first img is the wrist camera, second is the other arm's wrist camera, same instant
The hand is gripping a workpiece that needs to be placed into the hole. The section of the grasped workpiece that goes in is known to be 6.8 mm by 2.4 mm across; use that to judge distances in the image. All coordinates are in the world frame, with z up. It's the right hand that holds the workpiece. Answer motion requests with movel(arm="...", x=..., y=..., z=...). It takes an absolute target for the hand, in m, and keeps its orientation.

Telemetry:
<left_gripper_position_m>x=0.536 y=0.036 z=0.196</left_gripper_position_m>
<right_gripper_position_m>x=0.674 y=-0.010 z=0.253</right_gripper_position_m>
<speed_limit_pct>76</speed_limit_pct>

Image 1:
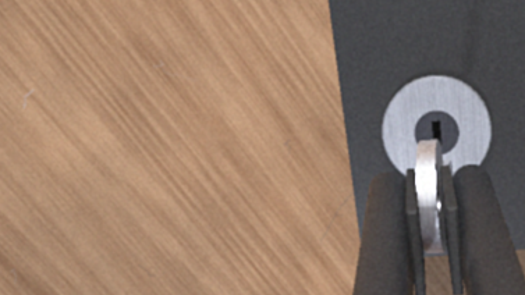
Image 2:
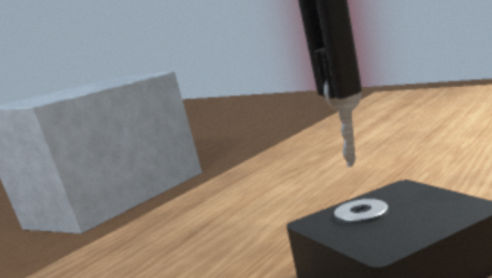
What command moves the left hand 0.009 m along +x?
movel(arm="left", x=0.545, y=0.036, z=0.196)
